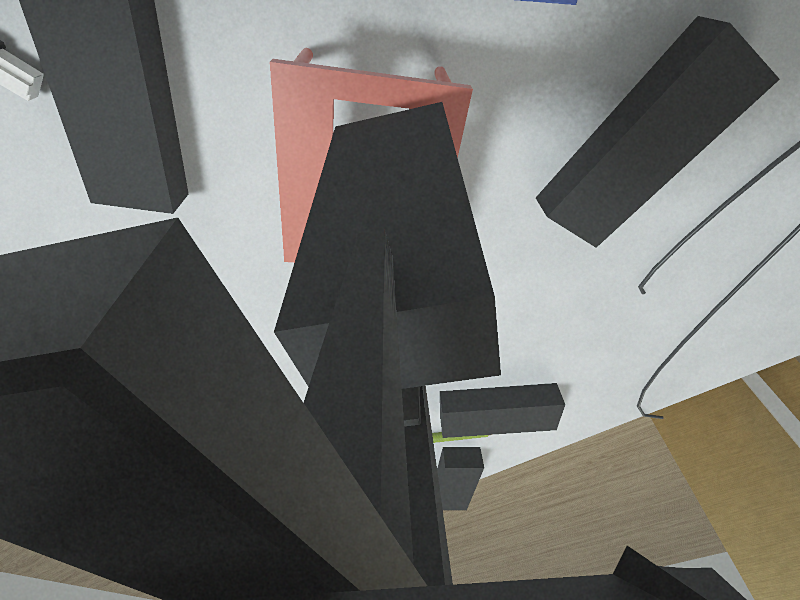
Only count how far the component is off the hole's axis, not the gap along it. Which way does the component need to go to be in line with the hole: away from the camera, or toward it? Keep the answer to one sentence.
It needs to go away from the camera.
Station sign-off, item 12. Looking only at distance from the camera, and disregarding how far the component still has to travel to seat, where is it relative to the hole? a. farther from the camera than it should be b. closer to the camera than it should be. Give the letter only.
b
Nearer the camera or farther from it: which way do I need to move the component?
Farther from it.
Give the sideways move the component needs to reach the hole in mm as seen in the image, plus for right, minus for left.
-3 mm
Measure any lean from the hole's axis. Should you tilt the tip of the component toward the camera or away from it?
away
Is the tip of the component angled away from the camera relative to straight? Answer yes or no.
no
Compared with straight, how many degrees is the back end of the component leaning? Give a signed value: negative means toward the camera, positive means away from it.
+2°
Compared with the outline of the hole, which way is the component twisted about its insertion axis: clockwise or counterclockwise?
It's twisted counterclockwise.
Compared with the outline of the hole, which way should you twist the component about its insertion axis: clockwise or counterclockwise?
Twist it clockwise.
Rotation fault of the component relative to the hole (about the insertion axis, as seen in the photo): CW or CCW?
CCW
